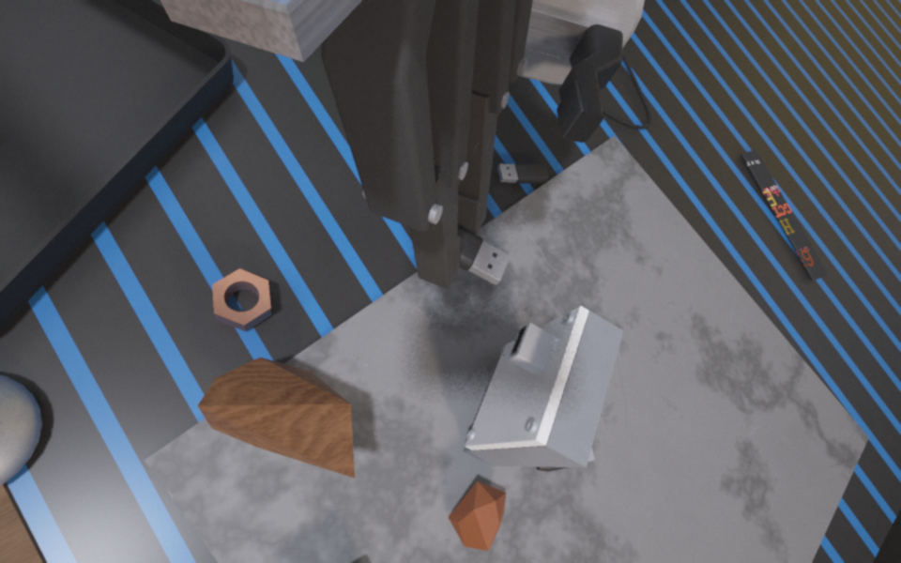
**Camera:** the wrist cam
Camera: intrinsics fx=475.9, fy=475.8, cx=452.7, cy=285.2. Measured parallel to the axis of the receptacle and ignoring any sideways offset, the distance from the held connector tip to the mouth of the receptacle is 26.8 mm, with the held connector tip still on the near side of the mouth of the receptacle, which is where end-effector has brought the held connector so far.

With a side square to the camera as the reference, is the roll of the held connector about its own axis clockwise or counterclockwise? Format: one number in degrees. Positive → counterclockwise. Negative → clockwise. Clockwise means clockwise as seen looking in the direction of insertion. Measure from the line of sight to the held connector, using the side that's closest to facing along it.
31

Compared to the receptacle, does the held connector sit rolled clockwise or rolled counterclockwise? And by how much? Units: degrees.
0°

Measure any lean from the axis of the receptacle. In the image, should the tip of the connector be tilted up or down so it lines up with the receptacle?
down

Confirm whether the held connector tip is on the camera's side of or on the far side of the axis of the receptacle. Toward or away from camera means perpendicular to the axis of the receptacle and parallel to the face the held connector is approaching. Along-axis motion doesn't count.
Camera's side

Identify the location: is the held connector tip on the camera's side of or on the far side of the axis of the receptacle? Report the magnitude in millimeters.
25 mm to the camera's side

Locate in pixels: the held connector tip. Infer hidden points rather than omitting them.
(503, 270)

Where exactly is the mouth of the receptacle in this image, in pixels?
(518, 340)

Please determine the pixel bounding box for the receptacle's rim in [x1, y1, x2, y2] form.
[511, 326, 525, 354]

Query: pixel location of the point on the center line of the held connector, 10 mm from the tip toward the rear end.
(480, 257)

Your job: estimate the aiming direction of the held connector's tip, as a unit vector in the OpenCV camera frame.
[0.88, 0.46, 0.12]

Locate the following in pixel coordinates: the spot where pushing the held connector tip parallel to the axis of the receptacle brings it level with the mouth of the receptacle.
(562, 305)
